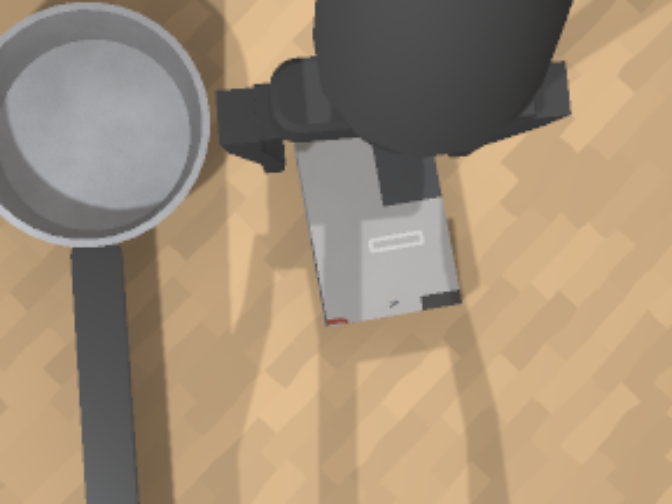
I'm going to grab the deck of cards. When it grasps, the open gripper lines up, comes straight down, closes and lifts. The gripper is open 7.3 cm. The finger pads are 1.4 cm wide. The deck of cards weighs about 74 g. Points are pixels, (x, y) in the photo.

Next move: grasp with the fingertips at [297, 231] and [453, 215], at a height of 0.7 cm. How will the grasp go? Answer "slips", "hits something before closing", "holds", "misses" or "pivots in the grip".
holds
